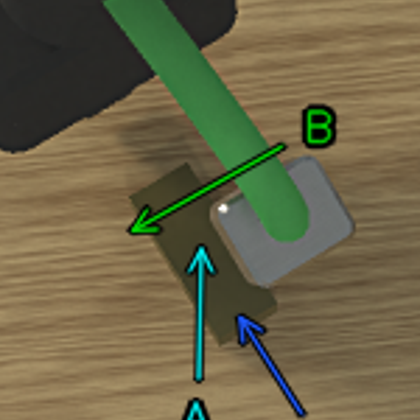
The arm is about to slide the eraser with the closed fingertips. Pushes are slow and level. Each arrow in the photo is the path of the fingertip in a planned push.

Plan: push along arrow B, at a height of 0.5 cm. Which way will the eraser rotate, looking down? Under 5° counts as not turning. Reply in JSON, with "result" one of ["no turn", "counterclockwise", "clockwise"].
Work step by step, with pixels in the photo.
The push goes from [282, 146] to [132, 230].
In the photo, it goes mostly left.
The center of mass is at [203, 254].
The push's line passes above the center of mass.
Pushing left, above the center of mass, turns it counterclockwise.
Answer: {"result": "counterclockwise"}
